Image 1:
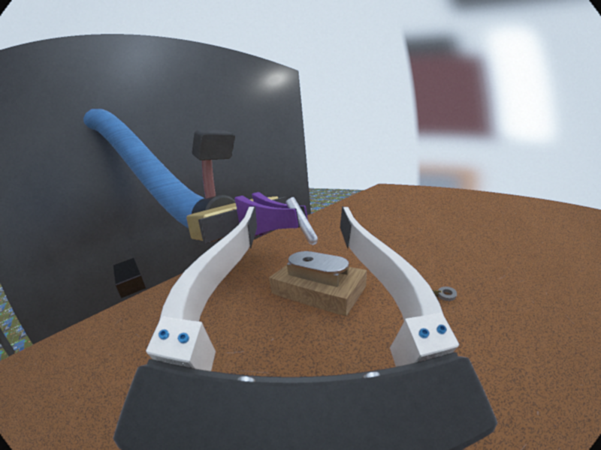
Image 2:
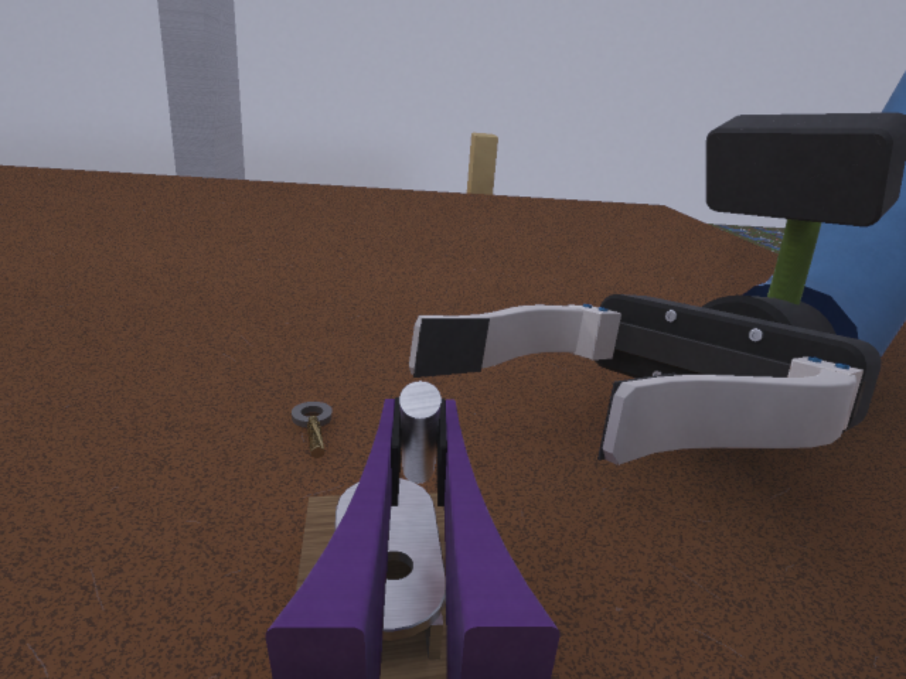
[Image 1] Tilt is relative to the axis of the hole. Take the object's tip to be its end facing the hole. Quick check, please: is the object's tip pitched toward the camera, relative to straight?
Yes

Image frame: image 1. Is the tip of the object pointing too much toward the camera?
Yes

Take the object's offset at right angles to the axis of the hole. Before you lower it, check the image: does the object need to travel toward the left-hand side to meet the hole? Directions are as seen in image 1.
Yes

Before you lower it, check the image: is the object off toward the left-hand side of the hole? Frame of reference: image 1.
No

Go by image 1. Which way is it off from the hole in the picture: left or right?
Right

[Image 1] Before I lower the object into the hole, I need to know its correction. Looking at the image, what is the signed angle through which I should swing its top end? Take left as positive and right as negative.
-26°

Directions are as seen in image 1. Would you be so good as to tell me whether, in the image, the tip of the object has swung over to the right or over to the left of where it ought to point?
It has swung 26° over to the right.

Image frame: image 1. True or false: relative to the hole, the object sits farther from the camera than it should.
False

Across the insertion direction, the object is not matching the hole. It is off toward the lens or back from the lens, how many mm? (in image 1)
Toward the lens, 12.3 mm.
